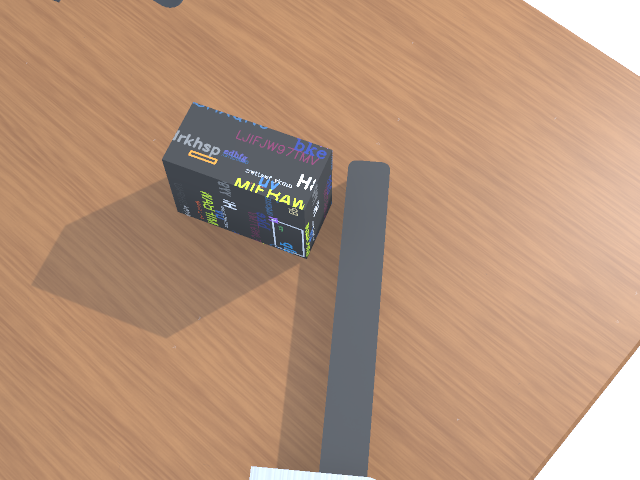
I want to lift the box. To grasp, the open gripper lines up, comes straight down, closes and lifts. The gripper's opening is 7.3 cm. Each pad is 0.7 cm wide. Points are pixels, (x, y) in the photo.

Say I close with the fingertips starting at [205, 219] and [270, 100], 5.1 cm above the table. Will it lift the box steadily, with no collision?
Yes
